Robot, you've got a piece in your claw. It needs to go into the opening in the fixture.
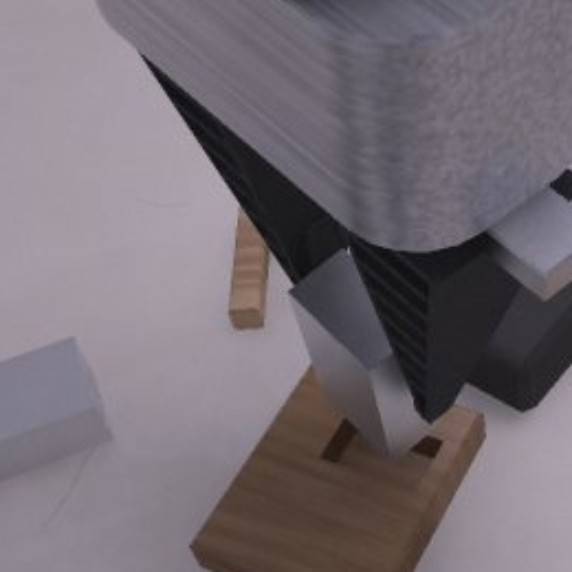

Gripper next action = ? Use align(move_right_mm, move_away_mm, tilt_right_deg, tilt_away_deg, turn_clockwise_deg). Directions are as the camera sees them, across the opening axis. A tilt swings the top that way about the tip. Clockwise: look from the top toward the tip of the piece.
align(-1.9, -3.0, 1, 11, -23)
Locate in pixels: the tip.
[380, 409]
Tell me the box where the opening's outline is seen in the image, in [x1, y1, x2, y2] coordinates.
[319, 408, 444, 492]
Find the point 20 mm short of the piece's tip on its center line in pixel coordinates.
[371, 371]
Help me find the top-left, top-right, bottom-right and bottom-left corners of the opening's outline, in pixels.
[350, 408], [444, 441], [415, 492], [319, 457]
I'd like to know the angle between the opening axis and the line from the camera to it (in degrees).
35
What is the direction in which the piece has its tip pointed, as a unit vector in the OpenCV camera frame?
[-0.01, 0.38, 0.92]
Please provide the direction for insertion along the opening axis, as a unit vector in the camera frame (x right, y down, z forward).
[0.03, 0.55, 0.83]
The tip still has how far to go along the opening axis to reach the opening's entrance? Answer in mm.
12.1 mm
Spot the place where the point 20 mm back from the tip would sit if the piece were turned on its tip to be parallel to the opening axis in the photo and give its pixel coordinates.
[369, 357]
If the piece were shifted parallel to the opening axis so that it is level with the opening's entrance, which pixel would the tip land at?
[387, 437]
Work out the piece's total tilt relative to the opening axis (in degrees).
11
